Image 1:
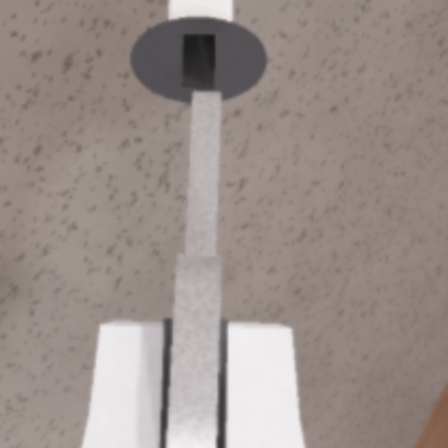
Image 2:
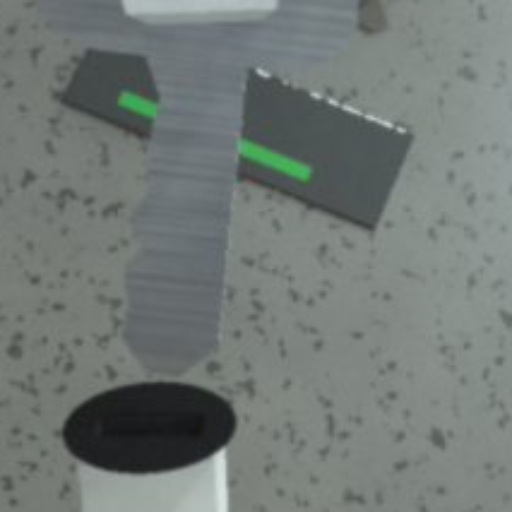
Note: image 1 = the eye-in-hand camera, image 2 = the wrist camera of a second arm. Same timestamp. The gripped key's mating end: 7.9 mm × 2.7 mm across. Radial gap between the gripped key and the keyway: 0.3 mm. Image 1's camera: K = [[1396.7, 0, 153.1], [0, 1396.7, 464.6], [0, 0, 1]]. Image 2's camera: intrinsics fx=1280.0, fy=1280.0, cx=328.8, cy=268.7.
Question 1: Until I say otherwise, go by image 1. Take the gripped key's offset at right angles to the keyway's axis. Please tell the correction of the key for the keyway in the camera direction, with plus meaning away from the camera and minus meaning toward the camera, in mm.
+1.6 mm
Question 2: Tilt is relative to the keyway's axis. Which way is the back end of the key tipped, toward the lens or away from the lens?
Toward the lens
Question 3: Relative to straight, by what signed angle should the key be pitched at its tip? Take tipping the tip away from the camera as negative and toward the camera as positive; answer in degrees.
+7°
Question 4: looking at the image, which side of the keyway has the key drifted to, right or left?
right
